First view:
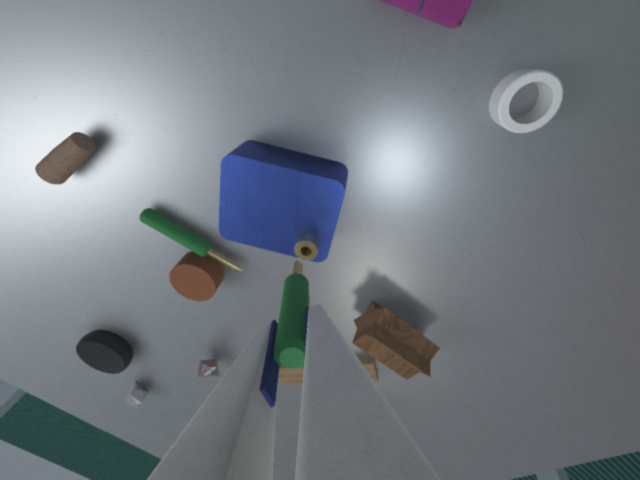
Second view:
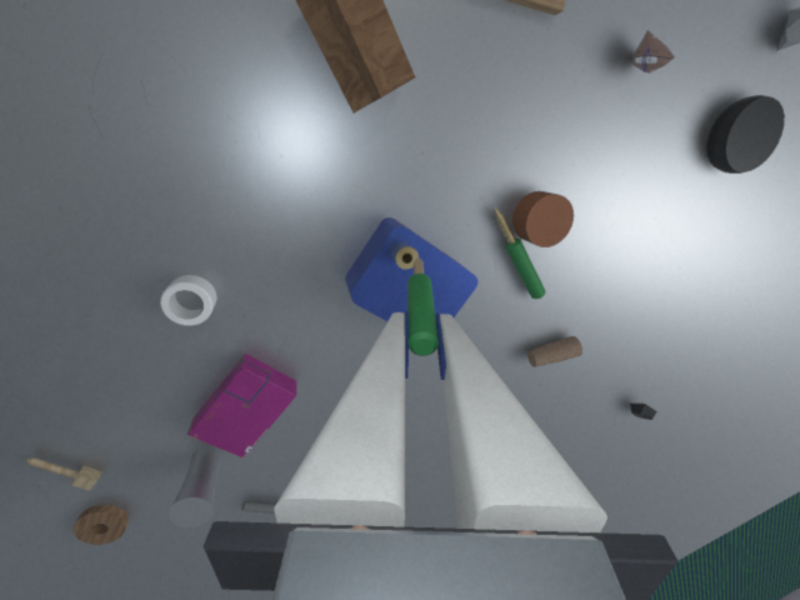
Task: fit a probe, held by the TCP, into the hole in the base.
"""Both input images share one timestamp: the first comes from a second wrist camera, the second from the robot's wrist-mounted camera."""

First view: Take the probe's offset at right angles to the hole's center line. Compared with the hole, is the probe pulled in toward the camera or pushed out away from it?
Pushed out
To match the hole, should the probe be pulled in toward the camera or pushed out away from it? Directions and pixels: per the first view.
Pulled in
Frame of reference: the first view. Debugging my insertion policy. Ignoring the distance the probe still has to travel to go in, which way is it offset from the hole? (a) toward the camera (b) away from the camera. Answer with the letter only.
b
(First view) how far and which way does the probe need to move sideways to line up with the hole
3.0 mm right
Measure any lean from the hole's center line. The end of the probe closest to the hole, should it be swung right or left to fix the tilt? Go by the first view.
It should be swung right.
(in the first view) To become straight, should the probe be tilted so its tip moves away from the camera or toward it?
It should be tilted so its tip moves toward the camera.
